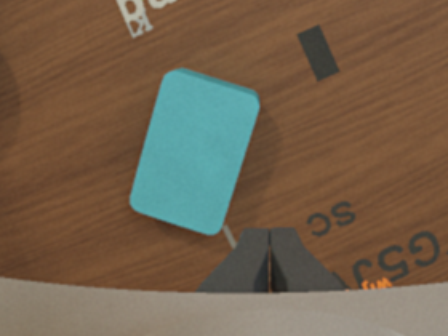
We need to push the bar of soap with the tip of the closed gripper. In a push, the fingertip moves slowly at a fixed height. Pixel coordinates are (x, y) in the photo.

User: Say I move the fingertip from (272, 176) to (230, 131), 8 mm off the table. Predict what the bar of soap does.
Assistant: It slides, and turns counterclockwise by about 25° (seen from above).
